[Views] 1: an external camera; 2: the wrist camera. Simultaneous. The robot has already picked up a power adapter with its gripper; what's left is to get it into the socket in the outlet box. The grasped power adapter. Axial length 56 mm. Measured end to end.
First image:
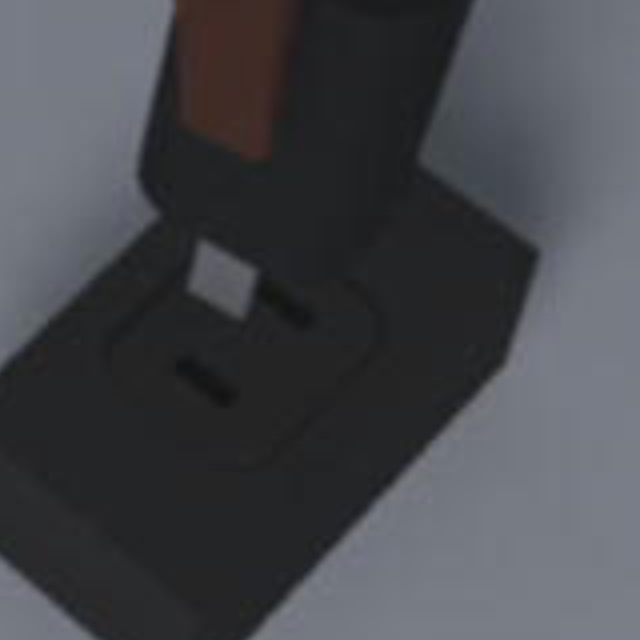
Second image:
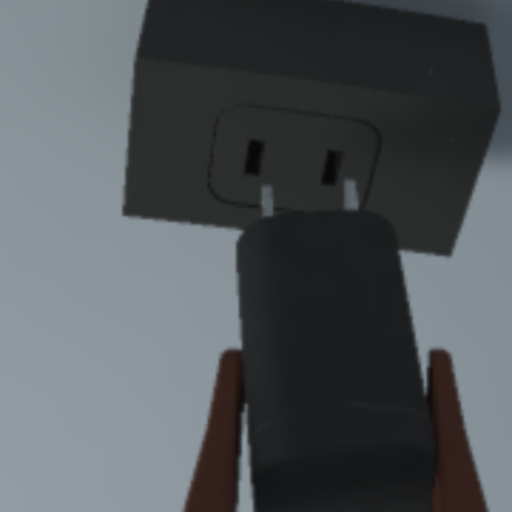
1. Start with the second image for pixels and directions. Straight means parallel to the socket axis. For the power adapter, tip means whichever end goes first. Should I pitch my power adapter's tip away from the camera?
Yes.
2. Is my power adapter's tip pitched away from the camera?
No.
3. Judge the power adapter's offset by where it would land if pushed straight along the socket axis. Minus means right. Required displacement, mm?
2 mm
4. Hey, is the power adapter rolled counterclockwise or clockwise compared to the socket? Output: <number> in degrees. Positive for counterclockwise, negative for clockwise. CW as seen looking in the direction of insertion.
10.1
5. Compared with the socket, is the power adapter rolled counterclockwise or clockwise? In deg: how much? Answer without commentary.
Counterclockwise, 10.1 degrees
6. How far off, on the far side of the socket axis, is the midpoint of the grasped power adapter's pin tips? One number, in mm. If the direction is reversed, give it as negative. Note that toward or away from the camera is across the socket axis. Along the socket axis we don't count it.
-2
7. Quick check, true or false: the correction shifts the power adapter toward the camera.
False
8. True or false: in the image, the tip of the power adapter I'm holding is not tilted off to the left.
False
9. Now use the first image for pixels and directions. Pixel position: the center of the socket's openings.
(245, 342)
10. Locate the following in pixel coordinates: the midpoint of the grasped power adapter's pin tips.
(247, 259)
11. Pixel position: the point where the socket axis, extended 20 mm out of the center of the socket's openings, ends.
(262, 243)
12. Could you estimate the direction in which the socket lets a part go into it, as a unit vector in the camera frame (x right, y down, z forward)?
[0.00, 0.60, 0.80]
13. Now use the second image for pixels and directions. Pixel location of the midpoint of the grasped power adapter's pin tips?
(308, 196)
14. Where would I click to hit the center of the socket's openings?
(293, 162)
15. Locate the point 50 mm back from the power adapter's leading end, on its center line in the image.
(340, 465)
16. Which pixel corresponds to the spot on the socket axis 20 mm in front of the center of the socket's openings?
(290, 247)
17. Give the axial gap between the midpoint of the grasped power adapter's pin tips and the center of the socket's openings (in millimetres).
11 mm
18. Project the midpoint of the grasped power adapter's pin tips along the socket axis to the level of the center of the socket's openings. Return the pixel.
(309, 151)
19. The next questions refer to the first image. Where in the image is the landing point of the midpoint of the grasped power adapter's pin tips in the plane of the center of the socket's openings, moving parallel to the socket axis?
(238, 313)
